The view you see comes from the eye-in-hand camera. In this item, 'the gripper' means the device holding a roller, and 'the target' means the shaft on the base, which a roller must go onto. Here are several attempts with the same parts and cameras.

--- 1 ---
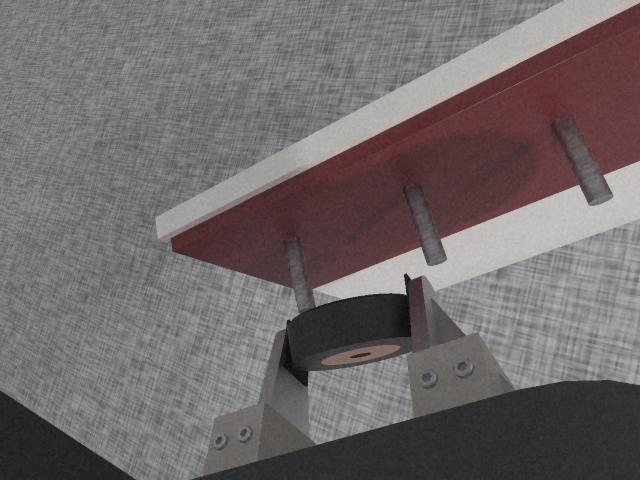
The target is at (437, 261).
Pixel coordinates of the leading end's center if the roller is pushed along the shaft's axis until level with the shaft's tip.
(347, 297)

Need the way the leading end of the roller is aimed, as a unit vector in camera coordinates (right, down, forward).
[-0.17, -0.91, 0.38]

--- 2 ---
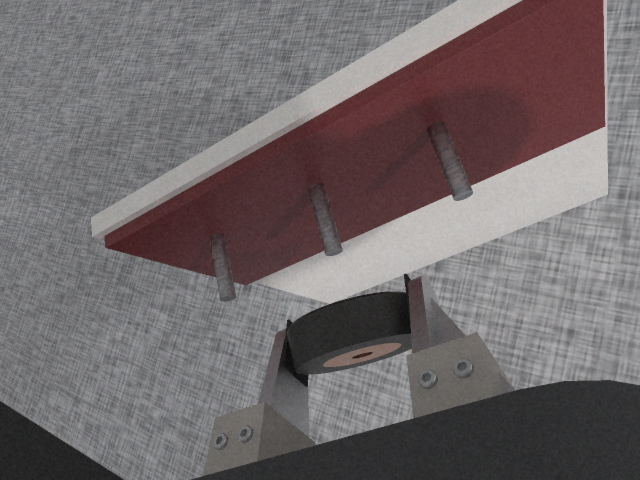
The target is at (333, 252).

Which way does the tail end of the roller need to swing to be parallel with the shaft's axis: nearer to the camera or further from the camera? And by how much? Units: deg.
0°

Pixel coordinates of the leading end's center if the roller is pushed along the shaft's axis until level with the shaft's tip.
(333, 252)

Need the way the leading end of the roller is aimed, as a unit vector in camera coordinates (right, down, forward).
[-0.23, -0.89, 0.38]

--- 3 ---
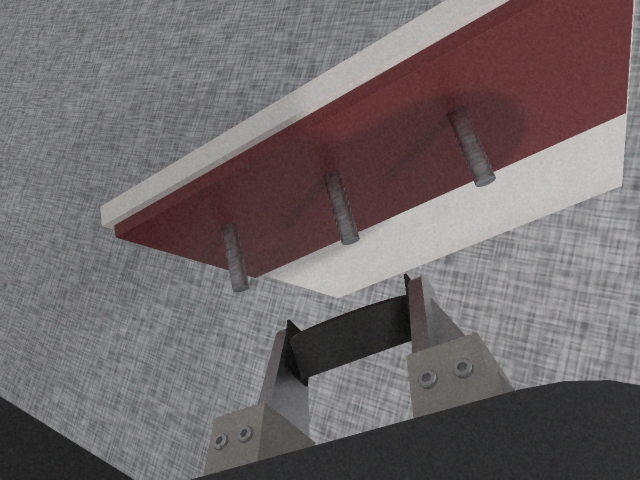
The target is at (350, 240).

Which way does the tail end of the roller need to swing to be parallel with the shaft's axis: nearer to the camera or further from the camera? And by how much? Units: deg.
nearer, 9°

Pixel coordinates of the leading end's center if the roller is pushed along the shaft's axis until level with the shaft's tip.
(333, 251)

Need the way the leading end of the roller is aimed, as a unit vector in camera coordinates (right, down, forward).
[-0.33, -0.91, 0.24]

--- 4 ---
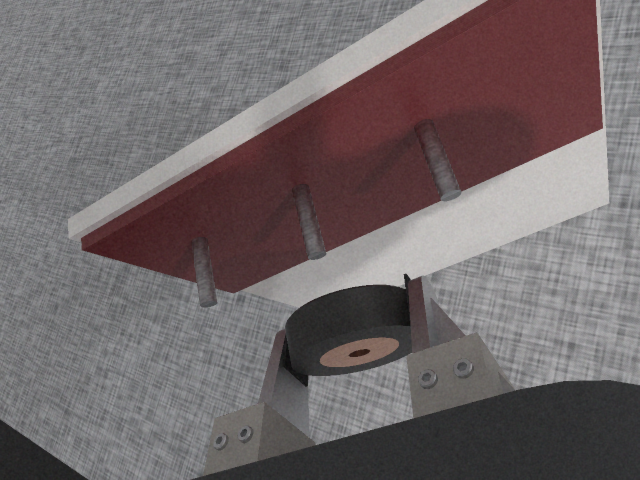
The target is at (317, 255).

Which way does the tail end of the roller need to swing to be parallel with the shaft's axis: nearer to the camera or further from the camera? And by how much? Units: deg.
further, 5°

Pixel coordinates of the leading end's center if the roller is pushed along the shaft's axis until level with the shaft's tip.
(335, 260)

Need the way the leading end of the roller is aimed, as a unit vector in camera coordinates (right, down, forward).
[-0.19, -0.85, 0.49]

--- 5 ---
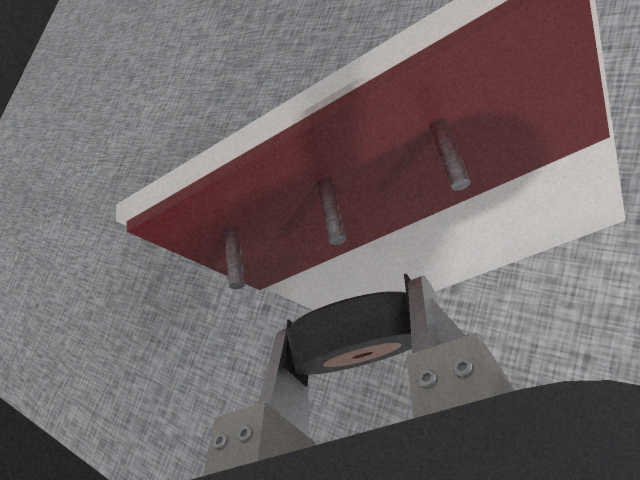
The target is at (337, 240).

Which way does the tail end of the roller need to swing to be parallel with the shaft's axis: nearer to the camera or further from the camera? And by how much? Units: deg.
nearer, 7°

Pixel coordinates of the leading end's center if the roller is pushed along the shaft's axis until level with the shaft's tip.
(334, 237)

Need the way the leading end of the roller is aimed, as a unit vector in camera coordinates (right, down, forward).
[-0.23, -0.89, 0.38]

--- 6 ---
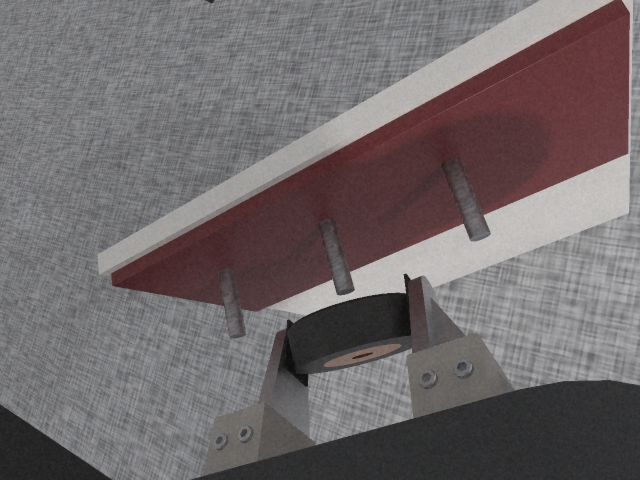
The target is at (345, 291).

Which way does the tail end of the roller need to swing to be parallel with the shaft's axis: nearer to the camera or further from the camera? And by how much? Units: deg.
nearer, 1°

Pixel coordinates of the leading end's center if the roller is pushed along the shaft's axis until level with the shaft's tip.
(345, 292)

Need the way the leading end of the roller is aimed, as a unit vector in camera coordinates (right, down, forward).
[-0.23, -0.90, 0.36]

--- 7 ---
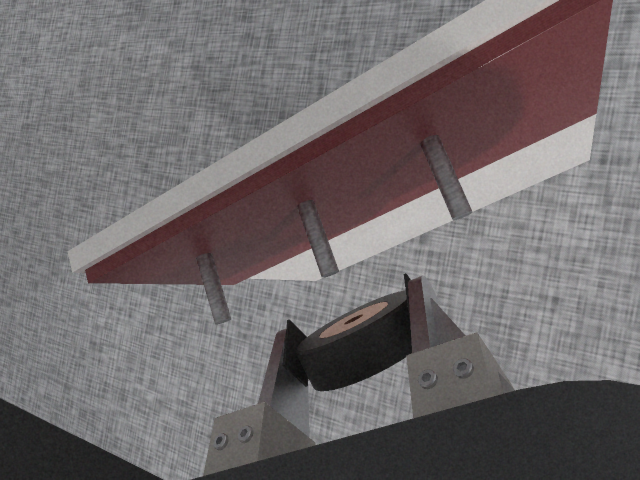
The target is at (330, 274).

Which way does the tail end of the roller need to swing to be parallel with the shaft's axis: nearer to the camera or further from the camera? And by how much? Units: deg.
nearer, 14°

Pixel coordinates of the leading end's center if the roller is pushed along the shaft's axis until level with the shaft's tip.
(336, 272)

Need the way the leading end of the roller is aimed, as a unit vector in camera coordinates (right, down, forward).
[-0.45, -0.89, 0.01]
